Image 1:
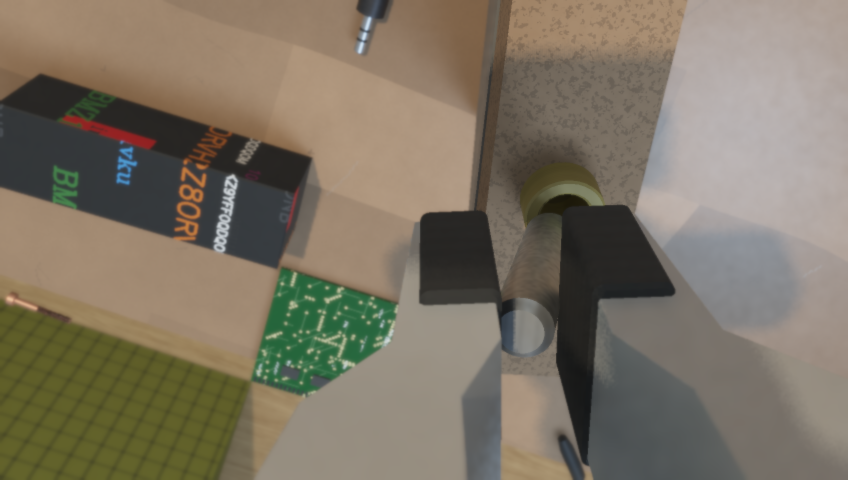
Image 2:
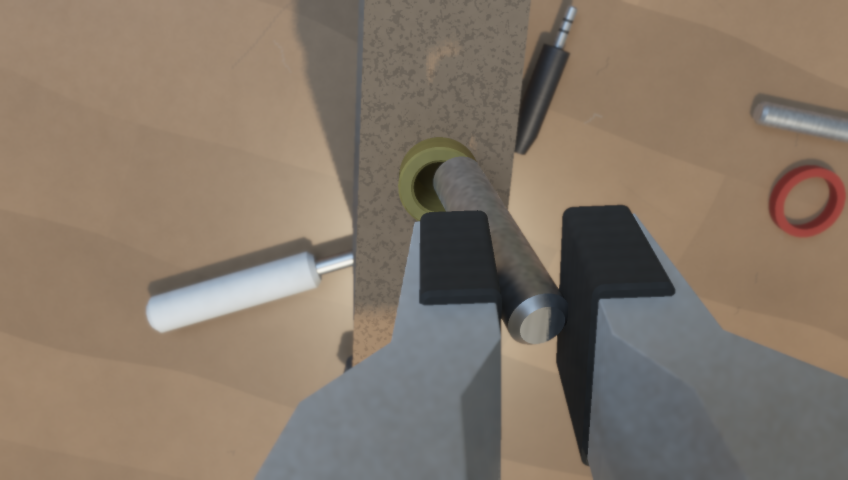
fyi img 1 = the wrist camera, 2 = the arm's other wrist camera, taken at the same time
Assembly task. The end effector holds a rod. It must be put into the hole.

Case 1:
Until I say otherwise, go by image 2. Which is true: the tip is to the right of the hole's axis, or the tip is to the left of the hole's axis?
right
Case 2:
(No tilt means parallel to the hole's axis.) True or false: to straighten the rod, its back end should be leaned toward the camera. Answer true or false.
true
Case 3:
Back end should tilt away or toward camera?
toward
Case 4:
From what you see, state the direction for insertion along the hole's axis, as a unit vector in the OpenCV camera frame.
[0.00, -0.36, 0.93]
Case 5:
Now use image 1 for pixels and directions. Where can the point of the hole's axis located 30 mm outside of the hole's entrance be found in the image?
(599,332)
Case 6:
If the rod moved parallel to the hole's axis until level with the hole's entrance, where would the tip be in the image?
(549,230)
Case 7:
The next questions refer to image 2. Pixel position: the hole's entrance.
(439,188)
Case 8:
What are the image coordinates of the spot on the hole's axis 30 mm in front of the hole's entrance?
(444,258)
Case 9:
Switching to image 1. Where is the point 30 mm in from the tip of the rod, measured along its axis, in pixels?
(528,305)
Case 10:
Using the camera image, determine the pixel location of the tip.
(550,234)
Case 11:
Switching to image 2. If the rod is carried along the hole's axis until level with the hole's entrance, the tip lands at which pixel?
(455,173)
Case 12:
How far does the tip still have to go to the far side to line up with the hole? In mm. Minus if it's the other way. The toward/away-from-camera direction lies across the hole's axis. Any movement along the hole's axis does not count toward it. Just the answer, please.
2.2
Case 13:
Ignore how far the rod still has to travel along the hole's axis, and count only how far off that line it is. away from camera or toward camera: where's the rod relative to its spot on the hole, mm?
toward camera, 2.2 mm
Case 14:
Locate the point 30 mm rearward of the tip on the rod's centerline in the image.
(519,285)
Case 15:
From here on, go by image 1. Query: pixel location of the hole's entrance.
(565,217)
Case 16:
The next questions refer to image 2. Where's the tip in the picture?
(455,175)
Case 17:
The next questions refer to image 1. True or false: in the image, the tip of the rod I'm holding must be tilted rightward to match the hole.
False
